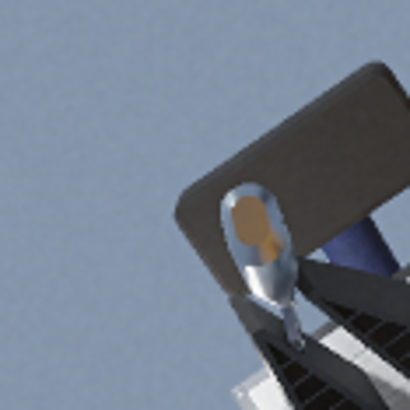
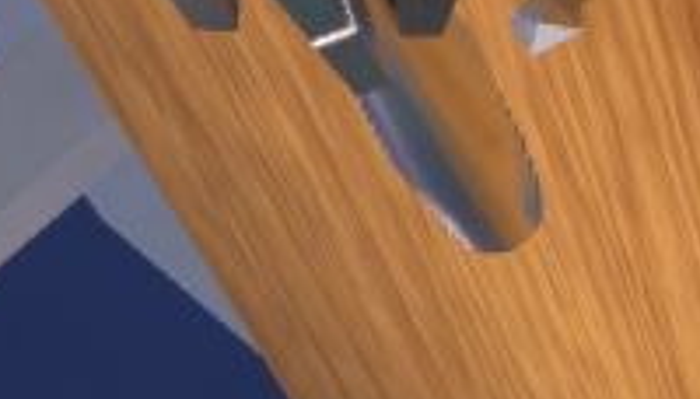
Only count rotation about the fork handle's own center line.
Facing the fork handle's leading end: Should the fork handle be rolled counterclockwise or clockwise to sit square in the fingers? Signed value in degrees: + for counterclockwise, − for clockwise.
+20.5
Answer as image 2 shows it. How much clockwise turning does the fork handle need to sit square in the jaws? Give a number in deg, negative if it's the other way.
+20.5
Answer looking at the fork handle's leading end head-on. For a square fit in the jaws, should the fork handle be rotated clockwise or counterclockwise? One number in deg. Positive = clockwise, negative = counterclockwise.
-20.5
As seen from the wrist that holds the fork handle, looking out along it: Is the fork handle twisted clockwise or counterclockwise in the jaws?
counterclockwise
